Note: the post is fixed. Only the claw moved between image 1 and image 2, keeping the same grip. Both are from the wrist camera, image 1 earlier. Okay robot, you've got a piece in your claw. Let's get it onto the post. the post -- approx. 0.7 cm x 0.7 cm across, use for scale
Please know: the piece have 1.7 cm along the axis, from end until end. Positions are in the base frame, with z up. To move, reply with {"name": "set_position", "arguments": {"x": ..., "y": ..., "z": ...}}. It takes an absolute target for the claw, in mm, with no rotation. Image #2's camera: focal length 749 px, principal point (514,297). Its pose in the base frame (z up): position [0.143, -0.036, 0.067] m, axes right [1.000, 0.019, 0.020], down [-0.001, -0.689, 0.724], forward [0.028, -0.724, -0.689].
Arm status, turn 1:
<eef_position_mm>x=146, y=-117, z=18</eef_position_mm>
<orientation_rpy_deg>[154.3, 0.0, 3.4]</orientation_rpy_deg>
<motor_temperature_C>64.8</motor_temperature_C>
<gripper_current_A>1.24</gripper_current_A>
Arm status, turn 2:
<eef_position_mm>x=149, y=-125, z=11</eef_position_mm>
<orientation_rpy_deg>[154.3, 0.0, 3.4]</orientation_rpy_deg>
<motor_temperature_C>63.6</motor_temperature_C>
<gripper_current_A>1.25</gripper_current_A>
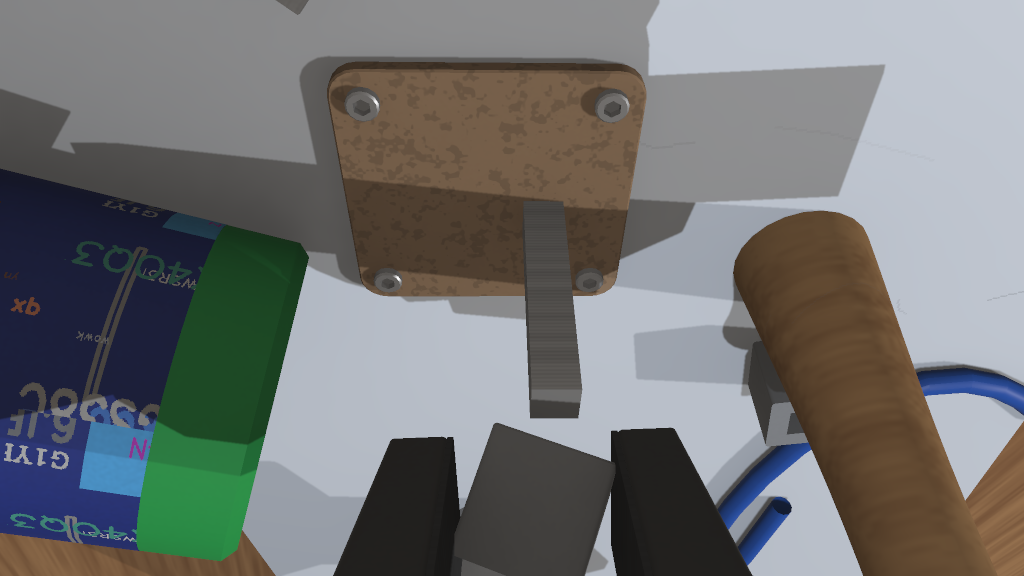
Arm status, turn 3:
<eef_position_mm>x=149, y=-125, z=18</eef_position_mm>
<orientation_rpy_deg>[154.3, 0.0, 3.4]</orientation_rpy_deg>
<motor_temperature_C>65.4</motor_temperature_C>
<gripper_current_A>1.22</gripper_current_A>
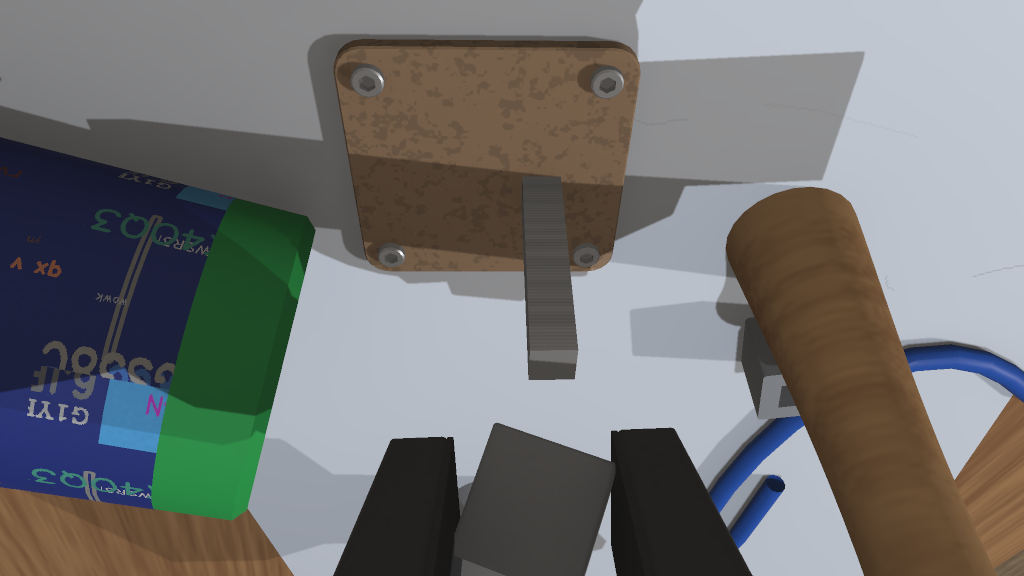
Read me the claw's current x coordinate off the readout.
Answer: 149

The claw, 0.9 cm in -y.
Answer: {"name": "set_position", "arguments": {"x": 149, "y": -134, "z": 18}}

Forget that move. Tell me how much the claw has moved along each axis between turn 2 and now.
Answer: x=0, y=0, z=7

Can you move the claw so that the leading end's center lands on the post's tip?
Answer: {"name": "set_position", "arguments": {"x": 149, "y": -125, "z": 4}}

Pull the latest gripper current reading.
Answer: 1.22 A
